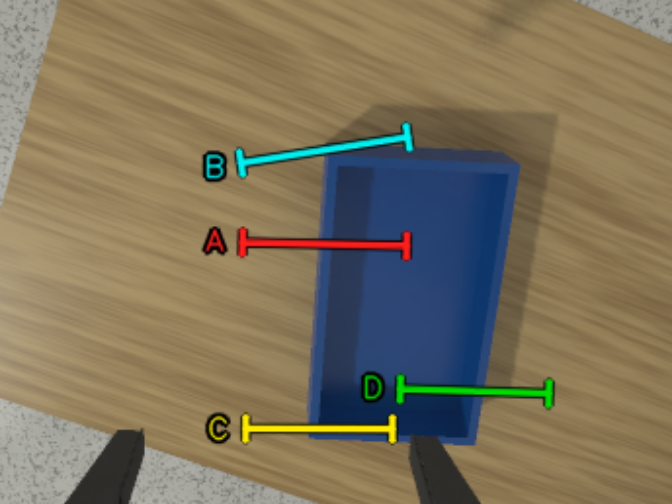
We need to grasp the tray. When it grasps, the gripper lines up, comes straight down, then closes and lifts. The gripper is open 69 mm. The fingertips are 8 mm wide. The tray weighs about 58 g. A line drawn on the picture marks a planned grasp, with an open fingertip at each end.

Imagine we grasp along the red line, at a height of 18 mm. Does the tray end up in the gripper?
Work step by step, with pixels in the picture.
Open fingertips: [242, 242] and [406, 246]
Way in: clear.
The fingers overlap it by 6 mm from their tips.
Width at the pads: 3 mm
Once gripped, the pads press on it head-on.
Weight: about 58 g
Center of mass: [401, 295], 44 mm horizontally from the middle of where it's gripped
The pads can hold that.
Answer: Yes
